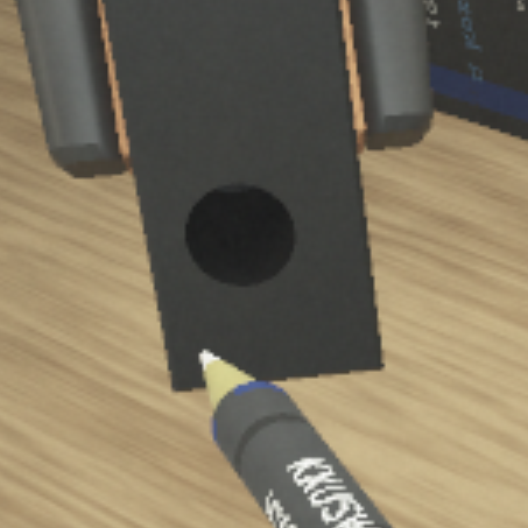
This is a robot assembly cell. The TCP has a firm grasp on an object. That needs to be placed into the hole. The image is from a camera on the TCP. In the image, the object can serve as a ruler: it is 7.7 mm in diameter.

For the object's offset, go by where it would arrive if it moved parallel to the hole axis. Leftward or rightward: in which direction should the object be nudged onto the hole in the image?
Rightward
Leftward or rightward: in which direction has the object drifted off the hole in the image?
Leftward
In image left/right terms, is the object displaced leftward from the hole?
Yes
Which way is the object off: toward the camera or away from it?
Away from the camera, 7.2 mm.
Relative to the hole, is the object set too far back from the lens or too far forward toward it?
Too far back from the lens, 7.2 mm.
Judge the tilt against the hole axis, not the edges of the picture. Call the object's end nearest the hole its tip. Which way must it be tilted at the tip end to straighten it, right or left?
right
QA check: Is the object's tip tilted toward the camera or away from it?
The tip is tilted 2° away from the camera.
